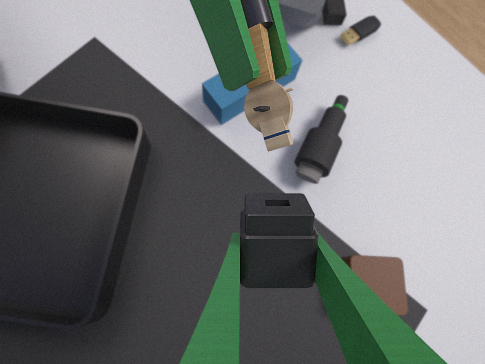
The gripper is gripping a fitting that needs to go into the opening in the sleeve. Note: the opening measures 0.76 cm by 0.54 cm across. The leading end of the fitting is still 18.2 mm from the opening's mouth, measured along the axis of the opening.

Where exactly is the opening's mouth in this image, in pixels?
(277, 202)

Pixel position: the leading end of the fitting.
(280, 147)

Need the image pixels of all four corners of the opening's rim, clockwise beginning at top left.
(264, 199), (288, 199), (290, 206), (265, 206)

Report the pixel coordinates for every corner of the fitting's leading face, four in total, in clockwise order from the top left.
(267, 152), (271, 150), (293, 143), (290, 145)

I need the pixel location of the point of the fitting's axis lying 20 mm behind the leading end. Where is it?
(259, 78)

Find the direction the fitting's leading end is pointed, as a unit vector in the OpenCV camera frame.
[0.30, 0.95, 0.09]

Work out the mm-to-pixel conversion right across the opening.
3.2

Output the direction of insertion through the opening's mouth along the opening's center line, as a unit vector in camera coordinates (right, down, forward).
[0.00, 0.95, 0.31]

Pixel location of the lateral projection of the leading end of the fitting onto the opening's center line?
(279, 145)

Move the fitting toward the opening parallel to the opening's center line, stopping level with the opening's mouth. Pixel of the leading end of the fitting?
(278, 207)

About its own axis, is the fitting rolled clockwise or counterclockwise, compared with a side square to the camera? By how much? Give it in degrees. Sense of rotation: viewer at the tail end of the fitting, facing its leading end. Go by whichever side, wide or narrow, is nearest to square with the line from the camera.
Clockwise, 14°

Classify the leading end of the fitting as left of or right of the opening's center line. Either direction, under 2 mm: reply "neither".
neither

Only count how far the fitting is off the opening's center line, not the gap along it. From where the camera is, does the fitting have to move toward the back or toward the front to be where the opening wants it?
back

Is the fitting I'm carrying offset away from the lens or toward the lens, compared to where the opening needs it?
It's offset toward the lens.

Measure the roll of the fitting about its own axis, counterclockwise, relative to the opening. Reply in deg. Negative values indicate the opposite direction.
-18

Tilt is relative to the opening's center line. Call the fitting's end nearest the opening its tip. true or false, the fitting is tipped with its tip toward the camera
true

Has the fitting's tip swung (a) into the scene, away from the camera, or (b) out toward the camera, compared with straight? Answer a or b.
b

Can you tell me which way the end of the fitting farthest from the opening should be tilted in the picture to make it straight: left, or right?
Right

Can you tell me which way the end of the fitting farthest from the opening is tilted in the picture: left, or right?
Left

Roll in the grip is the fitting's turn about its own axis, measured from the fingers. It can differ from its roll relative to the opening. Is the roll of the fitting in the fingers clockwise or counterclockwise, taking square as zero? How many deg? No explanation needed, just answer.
Counterclockwise, 28°
